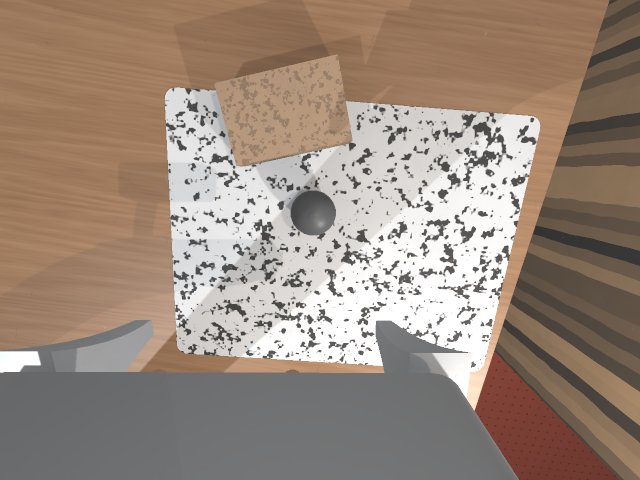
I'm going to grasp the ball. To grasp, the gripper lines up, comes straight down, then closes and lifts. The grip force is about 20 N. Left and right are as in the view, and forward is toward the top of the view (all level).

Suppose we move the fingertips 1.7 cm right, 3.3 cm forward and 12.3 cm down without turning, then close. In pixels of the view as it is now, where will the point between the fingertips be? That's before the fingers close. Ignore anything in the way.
[311, 212]

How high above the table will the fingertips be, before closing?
2.3 cm

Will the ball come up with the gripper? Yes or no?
Yes
